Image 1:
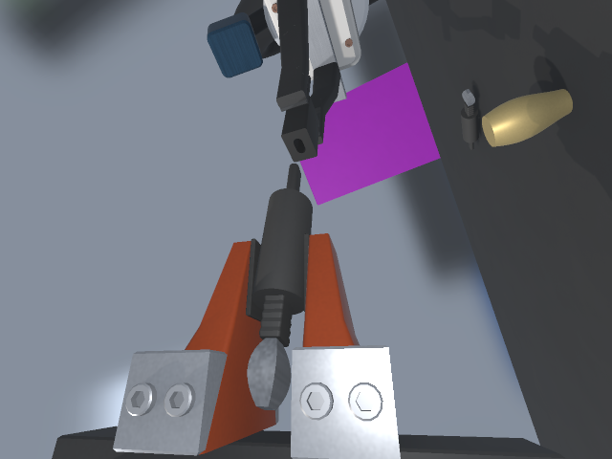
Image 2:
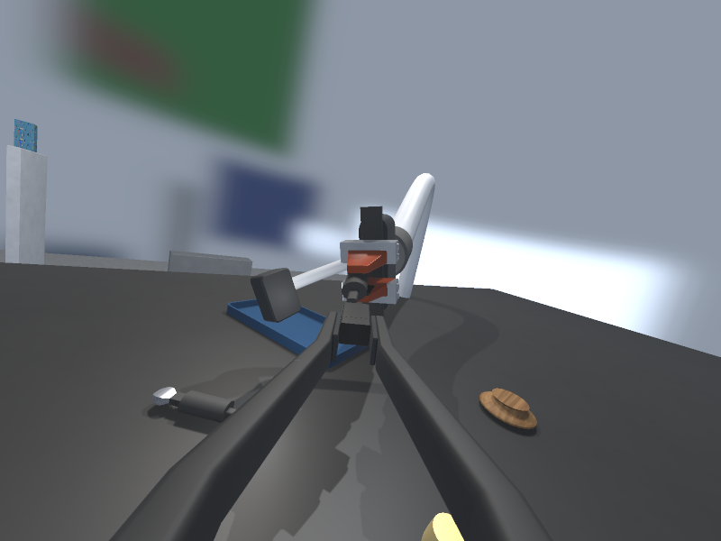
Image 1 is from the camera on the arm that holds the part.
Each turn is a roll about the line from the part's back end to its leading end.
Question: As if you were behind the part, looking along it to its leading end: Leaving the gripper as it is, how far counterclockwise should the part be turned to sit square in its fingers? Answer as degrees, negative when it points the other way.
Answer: 0
